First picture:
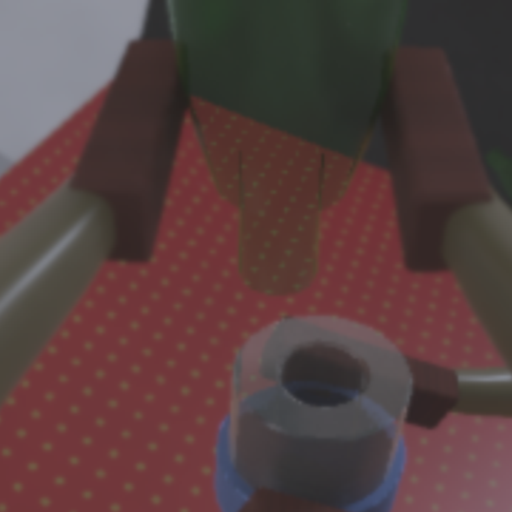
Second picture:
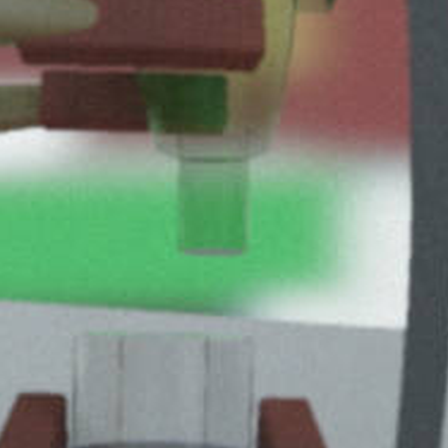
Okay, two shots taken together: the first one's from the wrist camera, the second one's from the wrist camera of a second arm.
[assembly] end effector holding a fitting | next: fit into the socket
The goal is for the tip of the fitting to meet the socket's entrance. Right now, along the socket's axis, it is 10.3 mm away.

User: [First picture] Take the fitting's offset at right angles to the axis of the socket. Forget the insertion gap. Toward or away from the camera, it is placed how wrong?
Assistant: Too far away from the camera

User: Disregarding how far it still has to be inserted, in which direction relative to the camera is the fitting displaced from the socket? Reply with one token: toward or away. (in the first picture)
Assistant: away

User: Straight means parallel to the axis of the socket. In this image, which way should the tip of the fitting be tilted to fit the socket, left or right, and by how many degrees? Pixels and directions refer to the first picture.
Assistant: Left, 2 degrees

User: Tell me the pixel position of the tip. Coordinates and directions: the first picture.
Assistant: [277, 272]

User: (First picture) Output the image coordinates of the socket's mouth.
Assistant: [323, 372]

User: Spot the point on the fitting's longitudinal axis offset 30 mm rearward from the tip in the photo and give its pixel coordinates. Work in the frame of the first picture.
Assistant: [285, 44]

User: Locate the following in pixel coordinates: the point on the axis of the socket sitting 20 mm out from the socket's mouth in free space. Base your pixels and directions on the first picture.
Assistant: [341, 245]

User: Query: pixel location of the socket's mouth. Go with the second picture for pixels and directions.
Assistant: [164, 334]

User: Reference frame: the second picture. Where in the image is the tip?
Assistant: [213, 252]

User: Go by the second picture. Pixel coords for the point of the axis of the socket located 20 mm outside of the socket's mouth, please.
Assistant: [167, 166]

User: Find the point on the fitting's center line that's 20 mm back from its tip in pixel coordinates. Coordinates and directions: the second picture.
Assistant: [213, 102]

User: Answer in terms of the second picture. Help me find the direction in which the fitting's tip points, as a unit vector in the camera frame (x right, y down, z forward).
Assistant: [-0.02, 0.99, -0.10]

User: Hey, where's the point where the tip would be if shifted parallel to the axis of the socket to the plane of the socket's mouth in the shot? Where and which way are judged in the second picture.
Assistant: [211, 334]

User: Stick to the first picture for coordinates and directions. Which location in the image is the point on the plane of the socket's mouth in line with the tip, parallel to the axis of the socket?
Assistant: [272, 333]

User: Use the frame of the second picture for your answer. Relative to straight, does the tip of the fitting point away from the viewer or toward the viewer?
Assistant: toward

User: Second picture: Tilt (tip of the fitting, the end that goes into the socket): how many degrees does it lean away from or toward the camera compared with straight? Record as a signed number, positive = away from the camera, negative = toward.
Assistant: -2°
